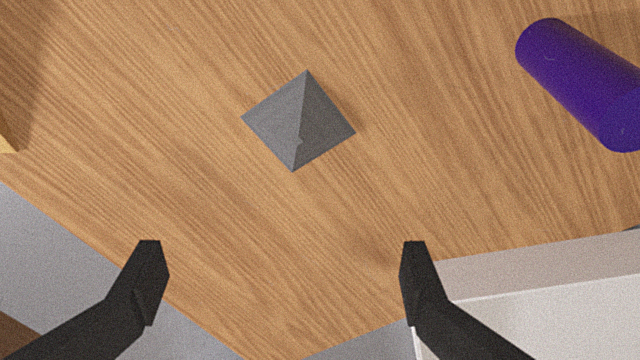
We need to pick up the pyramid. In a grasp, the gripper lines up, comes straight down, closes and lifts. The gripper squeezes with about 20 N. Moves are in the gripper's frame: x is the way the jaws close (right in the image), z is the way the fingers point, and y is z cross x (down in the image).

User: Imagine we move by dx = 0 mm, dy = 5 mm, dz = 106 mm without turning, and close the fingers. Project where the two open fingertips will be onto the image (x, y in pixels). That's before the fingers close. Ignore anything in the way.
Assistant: (226, 116) and (368, 117)

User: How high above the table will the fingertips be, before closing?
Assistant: 10 mm

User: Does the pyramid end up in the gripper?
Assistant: No

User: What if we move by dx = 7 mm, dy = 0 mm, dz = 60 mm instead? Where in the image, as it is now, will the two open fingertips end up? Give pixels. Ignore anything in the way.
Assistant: (222, 155) and (394, 156)

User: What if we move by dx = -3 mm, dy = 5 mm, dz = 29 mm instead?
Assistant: (182, 211) and (379, 212)

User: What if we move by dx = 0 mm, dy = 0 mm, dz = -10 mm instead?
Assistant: (155, 283) and (406, 284)

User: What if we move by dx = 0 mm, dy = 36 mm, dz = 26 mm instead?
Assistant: (200, 274) and (380, 274)
